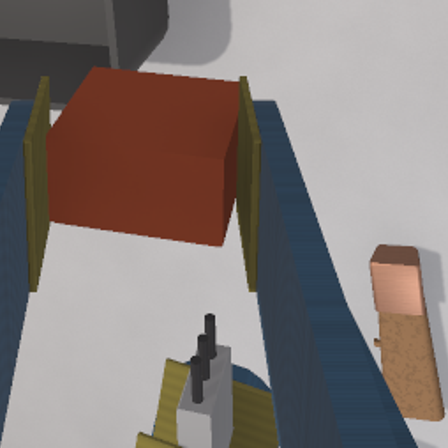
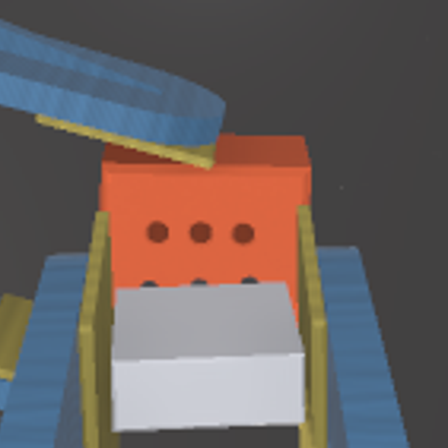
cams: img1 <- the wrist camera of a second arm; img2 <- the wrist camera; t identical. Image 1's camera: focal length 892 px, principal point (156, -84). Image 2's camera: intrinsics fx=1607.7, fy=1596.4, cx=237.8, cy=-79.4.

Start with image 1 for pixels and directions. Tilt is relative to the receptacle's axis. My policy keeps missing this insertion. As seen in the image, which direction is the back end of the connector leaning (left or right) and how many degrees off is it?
Right, 2 degrees
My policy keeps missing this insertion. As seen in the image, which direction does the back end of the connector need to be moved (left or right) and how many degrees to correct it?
Left, 2 degrees
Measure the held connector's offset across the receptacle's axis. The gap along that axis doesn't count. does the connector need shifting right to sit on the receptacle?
no
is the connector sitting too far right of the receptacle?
yes
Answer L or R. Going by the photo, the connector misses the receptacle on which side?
R
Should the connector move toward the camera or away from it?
away
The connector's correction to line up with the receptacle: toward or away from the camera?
Away
